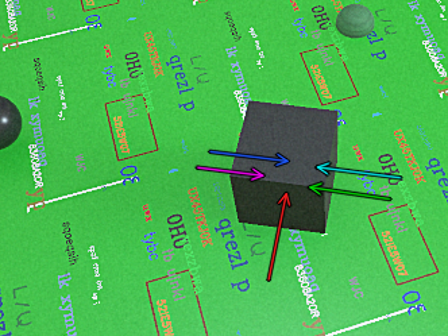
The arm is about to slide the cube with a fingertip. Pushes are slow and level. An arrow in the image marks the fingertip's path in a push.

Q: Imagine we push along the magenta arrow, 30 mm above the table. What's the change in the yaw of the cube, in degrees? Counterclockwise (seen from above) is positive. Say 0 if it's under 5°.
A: 14
